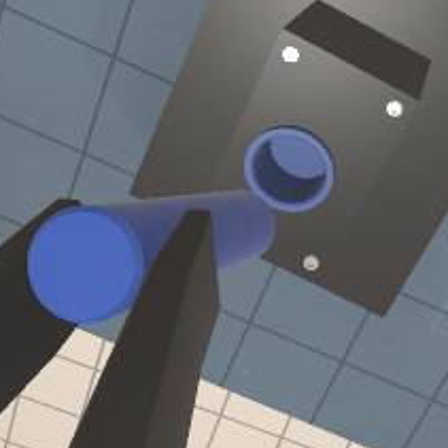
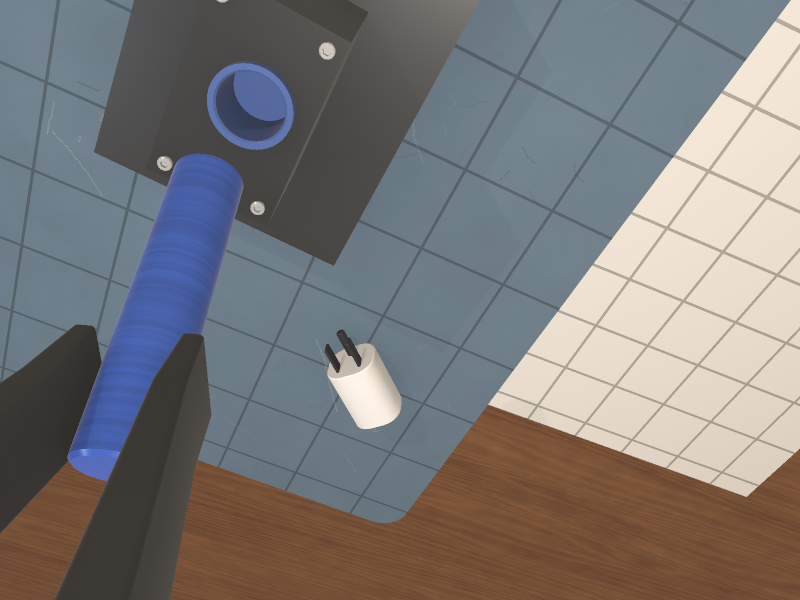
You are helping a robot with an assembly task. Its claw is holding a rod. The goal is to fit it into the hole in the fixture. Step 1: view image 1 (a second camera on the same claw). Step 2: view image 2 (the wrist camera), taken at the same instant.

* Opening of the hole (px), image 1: x=288, y=171
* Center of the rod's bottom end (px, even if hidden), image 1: x=241, y=225
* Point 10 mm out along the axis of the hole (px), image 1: x=280, y=183
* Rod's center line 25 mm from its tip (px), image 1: x=207, y=234
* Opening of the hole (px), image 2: x=250, y=108
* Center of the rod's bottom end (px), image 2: x=209, y=176
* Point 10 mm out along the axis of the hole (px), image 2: x=241, y=118
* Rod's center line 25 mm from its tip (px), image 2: x=185, y=250
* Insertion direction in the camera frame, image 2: [0.06, -0.55, 0.83]
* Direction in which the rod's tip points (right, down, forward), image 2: [0.07, -0.82, 0.56]
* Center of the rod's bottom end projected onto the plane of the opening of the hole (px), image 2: x=253, y=120
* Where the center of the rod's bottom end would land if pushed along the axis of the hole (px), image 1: x=285, y=159
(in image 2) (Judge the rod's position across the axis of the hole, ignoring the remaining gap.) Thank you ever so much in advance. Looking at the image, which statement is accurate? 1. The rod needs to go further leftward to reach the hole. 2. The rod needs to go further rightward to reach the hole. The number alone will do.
1
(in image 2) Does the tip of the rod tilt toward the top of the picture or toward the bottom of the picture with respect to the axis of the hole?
Up
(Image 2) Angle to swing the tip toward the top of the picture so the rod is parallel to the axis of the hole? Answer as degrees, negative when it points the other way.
-22
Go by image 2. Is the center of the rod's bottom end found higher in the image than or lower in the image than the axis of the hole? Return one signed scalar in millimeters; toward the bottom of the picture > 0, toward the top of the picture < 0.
4
